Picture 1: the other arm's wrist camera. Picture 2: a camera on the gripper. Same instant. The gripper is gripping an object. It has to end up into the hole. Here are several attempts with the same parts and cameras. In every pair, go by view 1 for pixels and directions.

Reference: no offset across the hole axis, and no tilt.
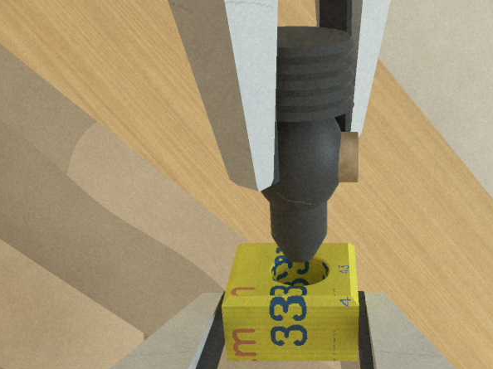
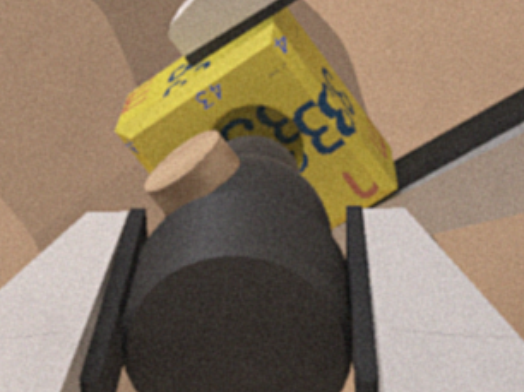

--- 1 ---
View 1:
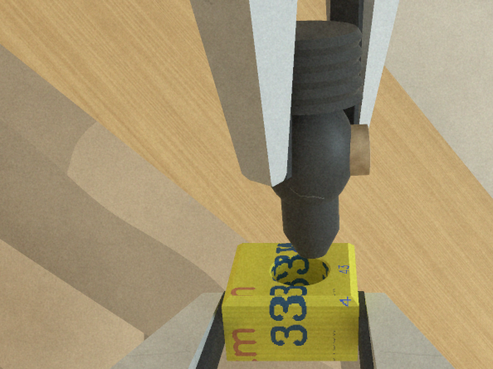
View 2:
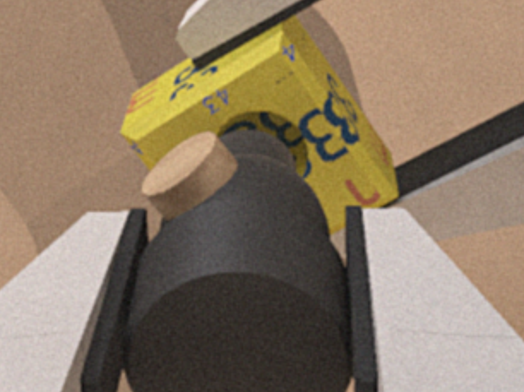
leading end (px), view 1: (312, 251)
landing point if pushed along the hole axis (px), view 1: (312, 270)
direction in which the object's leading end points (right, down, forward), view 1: [0.03, 0.88, 0.47]
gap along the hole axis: 4.9 mm

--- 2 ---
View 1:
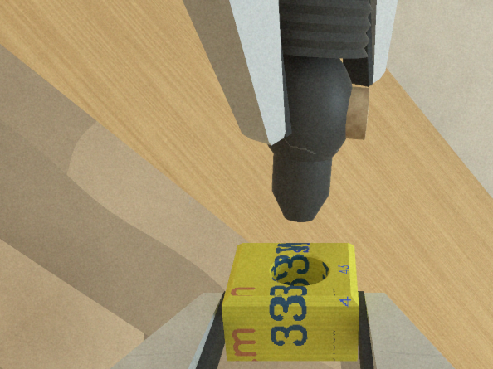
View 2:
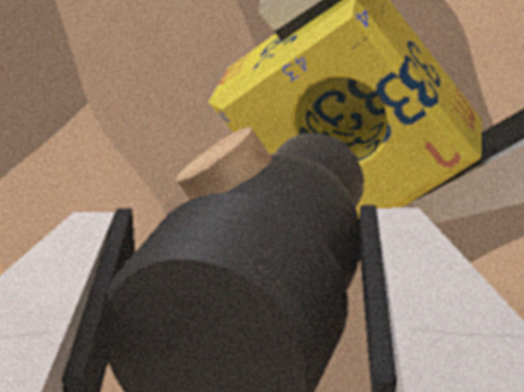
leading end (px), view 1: (299, 217)
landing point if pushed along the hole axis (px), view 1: (300, 269)
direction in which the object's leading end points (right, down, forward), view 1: [-0.08, 0.93, 0.36]
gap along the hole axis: 13.1 mm

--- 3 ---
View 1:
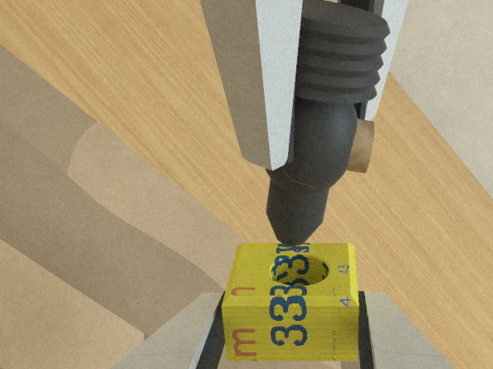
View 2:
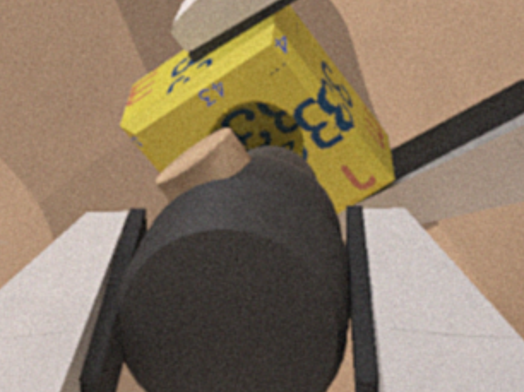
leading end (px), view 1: (290, 237)
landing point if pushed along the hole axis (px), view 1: (292, 274)
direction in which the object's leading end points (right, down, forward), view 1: [-0.17, 0.85, 0.50]
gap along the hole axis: 9.3 mm
